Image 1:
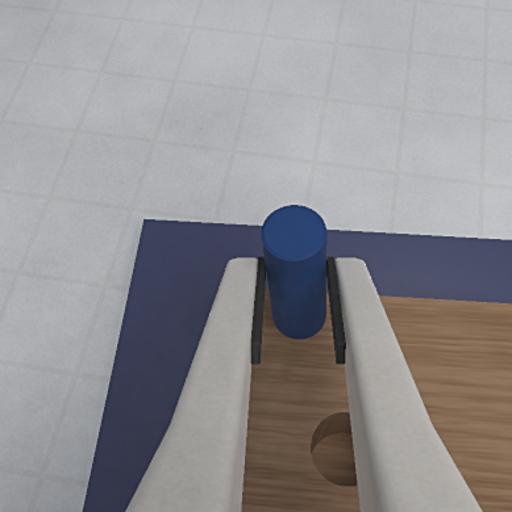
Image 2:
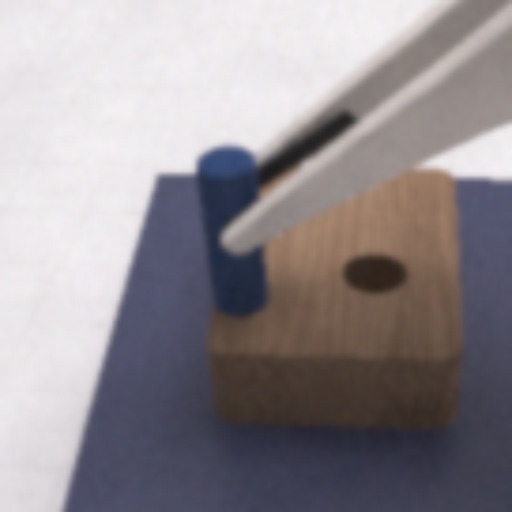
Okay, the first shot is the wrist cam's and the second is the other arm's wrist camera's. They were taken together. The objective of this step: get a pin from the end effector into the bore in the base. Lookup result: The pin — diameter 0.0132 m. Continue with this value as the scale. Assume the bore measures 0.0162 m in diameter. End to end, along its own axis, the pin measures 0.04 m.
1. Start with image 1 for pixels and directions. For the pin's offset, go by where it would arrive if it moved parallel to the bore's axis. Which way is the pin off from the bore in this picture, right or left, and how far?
Left, 14 mm
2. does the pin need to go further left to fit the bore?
no
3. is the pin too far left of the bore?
yes
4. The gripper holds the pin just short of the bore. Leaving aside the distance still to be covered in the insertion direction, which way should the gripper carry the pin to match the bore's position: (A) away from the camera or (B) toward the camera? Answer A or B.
B
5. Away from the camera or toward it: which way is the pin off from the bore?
away
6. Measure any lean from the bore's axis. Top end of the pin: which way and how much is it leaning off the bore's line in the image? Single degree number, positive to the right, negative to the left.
-2°
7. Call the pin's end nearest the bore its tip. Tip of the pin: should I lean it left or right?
Left.
